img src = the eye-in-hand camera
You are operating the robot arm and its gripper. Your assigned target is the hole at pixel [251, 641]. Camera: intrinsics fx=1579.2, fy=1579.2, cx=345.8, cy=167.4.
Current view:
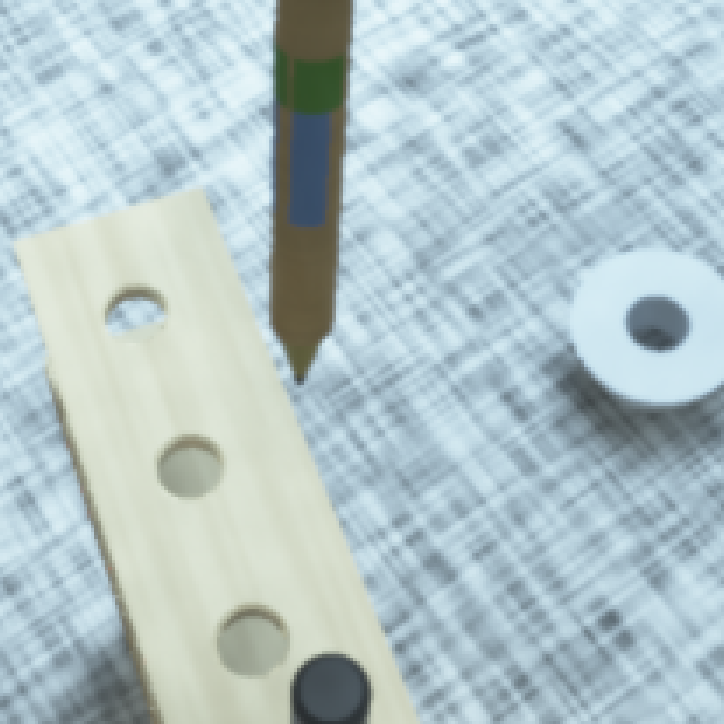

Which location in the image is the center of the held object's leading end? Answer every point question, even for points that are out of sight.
(299, 384)

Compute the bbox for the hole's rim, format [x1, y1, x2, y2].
[216, 607, 286, 676]

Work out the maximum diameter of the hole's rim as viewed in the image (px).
70 px

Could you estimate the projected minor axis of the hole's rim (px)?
68 px

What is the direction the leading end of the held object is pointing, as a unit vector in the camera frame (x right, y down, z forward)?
[-0.04, 0.70, 0.72]

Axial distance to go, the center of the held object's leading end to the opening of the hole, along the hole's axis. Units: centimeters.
3.48 cm

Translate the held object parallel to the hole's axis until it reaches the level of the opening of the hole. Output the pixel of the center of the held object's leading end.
(299, 498)

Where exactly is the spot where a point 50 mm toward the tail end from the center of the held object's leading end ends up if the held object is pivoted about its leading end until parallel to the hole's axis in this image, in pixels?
(300, 150)

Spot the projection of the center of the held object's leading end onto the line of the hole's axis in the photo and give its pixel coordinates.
(244, 541)

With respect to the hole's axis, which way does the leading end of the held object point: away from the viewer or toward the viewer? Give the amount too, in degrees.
toward, 8 degrees

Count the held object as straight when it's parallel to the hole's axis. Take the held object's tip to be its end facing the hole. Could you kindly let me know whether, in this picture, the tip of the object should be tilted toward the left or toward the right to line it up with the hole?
The tip should be tilted toward the right.

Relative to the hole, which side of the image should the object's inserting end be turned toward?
Right

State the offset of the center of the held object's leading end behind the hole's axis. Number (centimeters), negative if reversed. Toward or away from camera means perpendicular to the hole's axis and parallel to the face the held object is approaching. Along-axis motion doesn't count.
2.06

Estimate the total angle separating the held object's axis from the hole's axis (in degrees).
9 degrees
